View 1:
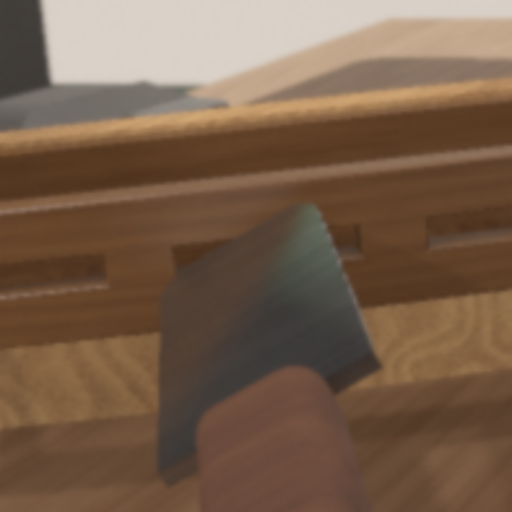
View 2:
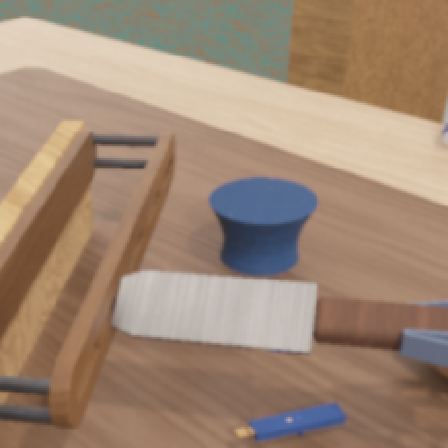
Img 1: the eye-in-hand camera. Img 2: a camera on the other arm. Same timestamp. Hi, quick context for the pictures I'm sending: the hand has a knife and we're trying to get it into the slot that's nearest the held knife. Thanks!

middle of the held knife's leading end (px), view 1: (238, 240)
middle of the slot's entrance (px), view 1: (268, 252)
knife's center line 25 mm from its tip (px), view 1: (247, 292)
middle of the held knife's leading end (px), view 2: (117, 301)
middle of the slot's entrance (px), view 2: (115, 301)
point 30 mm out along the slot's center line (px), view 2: (199, 307)
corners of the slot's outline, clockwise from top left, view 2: (123, 275), (124, 287), (106, 330), (105, 317)
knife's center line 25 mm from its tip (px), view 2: (187, 307)
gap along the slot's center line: 1.8 mm
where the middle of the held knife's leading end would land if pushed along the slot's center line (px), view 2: (112, 301)
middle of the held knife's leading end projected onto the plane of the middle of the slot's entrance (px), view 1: (237, 237)
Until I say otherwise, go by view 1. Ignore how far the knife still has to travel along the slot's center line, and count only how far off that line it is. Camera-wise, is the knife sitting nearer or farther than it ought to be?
nearer
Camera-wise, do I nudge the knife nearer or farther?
farther
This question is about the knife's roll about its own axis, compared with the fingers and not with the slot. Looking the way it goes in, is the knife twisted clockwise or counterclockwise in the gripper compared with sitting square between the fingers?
It's twisted counterclockwise in the gripper.
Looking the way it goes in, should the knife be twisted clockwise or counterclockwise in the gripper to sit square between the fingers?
It should be twisted clockwise in the gripper.
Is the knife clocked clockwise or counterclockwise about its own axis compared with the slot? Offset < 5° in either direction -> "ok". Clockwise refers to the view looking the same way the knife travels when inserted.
counterclockwise
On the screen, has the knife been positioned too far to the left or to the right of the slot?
It has been positioned too far to the left.
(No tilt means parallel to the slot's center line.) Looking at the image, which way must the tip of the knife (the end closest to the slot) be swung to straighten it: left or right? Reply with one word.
left
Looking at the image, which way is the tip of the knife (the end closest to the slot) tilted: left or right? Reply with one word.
right
